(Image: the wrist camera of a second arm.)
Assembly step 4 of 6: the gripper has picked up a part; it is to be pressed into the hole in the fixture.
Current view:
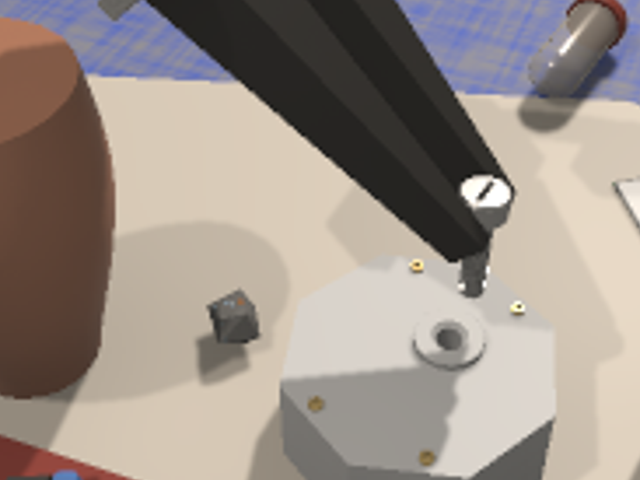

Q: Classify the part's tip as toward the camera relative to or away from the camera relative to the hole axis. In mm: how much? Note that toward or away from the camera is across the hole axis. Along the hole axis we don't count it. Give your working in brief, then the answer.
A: Lower end at [471, 290], hole at [449, 335]
Gap along the axis ≈ 12.8 mm
Pushed straight in, it lands at [468, 318]
Its miss has a component of 19.4 px away from the camera
Scale that way ≈ 2.51 px/mm
Offset = 19.4 / 2.51 = 7.7 mm
Answer: away, 7.7 mm
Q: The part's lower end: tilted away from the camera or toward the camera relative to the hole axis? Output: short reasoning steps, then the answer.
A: If it were straight, the part would be seen about 42° from end-on
It's seen about 46° from end-on
Its rear end leans 46 - 42 = 4° away from the camera, so its lower end points toward the camera
Answer: toward
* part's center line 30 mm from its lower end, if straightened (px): [479, 218]
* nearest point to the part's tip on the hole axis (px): [452, 307]
